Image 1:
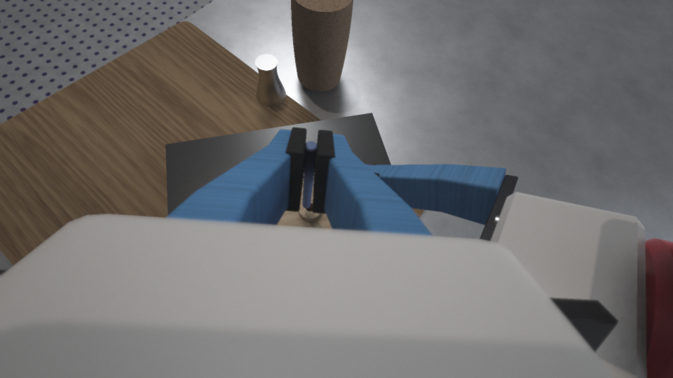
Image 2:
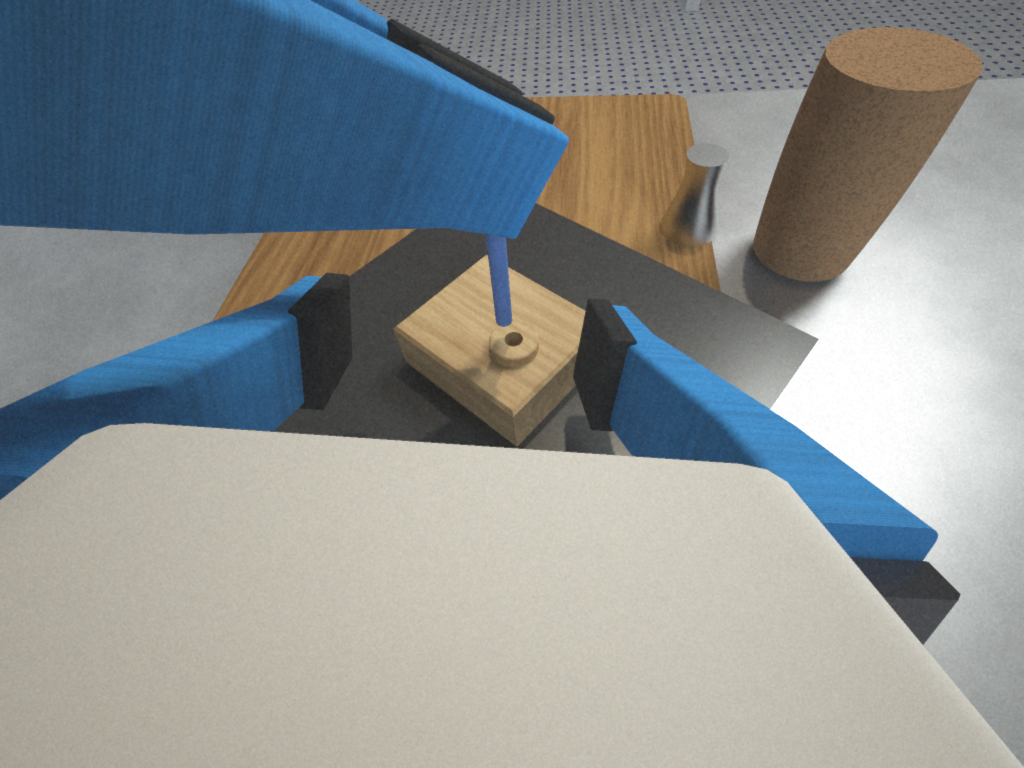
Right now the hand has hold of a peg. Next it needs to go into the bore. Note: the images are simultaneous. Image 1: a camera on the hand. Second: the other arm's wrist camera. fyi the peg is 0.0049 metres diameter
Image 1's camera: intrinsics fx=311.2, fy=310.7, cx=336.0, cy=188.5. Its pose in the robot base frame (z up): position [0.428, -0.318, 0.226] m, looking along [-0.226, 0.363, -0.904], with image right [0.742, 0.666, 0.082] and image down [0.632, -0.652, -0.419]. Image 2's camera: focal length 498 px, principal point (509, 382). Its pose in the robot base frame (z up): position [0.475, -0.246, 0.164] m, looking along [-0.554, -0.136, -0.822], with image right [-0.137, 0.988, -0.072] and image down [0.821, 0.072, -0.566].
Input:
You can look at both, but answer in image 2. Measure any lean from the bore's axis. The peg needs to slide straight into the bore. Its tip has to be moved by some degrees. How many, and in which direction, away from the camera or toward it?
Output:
2 degrees, toward the camera.
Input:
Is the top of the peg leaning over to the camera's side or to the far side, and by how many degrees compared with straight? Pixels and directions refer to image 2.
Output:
To the camera's side, 2 degrees.
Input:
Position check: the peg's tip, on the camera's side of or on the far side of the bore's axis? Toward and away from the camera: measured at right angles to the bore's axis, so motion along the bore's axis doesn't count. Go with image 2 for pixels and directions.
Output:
Far side
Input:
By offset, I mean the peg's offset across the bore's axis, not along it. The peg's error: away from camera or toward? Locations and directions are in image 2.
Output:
Away from the camera.
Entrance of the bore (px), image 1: (310, 207)
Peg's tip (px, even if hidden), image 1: (306, 204)
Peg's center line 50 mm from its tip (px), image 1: (309, 163)
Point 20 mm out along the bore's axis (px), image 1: (310, 194)
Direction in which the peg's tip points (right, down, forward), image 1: [-0.12, 0.41, 0.90]
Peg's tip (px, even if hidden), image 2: (504, 321)
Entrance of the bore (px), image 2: (513, 339)
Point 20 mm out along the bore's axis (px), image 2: (508, 292)
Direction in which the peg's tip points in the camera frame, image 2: [0.06, 0.54, 0.84]
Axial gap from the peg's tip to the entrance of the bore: 7.0 mm
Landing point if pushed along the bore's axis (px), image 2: (506, 336)
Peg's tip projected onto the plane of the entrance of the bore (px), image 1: (306, 209)
